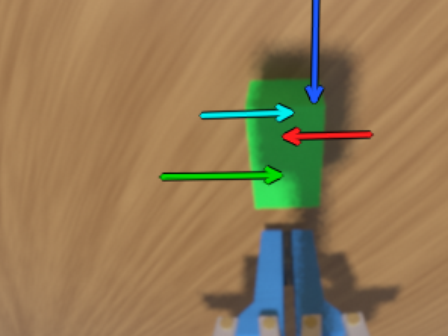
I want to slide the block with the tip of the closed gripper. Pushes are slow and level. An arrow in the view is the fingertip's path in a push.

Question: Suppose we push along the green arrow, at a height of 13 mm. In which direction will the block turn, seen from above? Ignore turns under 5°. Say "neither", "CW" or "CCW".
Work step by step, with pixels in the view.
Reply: The push goes from (162, 176) to (279, 175).
In the view, it goes mostly right.
The center of mass is at (285, 145). Projected to the push's height, it's at (285, 150).
The push's line passes below the center of mass.
Pushing right, below the center of mass, turns it counterclockwise.
Answer: CCW
